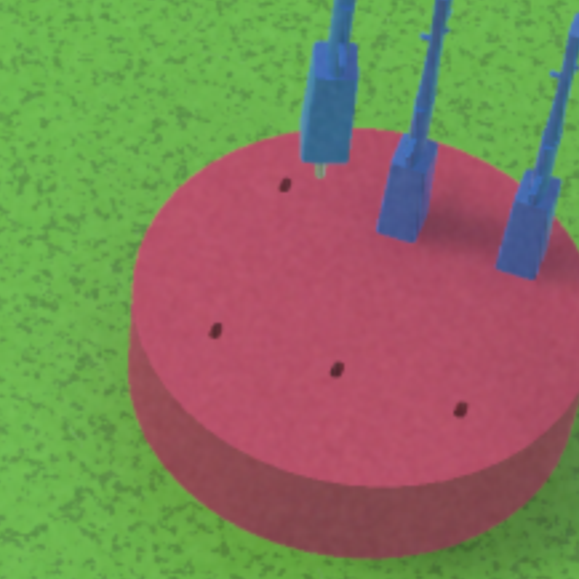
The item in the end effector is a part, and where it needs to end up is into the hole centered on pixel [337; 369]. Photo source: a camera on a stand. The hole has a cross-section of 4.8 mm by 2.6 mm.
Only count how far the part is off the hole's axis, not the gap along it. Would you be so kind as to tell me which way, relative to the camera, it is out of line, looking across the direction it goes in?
Away from the camera
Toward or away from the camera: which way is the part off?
Away from the camera
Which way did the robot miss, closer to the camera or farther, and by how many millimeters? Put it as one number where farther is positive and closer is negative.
+4 mm
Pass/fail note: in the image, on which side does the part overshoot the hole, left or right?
Left
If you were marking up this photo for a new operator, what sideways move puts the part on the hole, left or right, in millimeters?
Right, 10 mm
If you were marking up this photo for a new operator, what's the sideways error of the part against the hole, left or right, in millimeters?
Left, 10 mm
